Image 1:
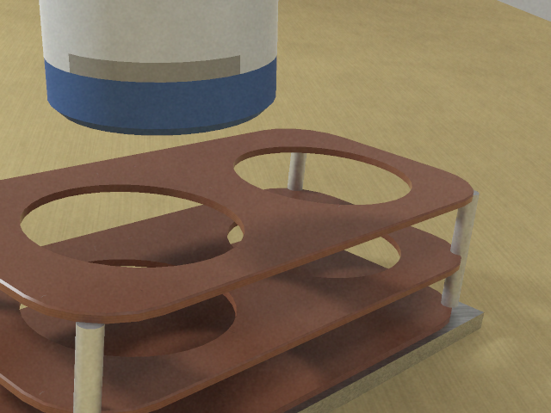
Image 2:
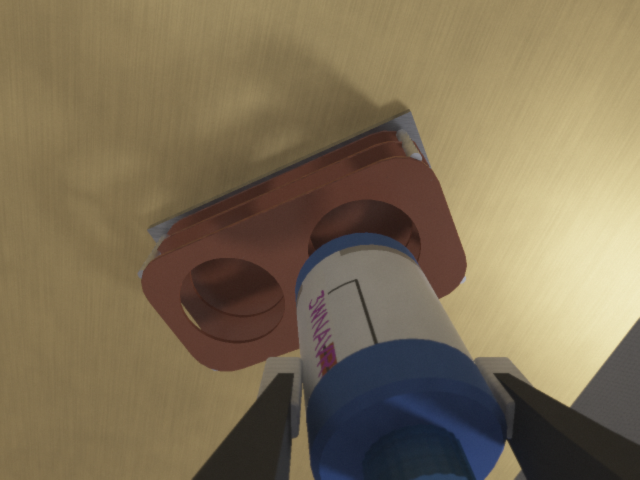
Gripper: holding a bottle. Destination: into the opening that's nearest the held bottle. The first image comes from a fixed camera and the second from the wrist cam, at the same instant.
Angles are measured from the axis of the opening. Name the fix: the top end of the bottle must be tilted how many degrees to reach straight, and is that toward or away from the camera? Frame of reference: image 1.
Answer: 3.0 degrees away from the camera

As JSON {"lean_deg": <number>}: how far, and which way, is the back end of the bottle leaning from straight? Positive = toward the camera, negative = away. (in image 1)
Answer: {"lean_deg": 3.0}

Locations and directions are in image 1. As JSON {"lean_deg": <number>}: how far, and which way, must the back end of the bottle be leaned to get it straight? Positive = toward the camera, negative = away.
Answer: {"lean_deg": -3.0}

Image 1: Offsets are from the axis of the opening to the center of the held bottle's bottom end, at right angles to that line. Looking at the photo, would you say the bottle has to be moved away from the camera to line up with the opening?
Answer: No

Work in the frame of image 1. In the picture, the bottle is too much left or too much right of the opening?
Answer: Too much right

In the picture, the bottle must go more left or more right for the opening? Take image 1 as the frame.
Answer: More left

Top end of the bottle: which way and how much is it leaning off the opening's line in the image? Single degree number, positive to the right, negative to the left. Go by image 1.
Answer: -5.1°

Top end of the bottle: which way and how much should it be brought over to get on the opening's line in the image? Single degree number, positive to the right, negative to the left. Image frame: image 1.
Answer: 5.1°
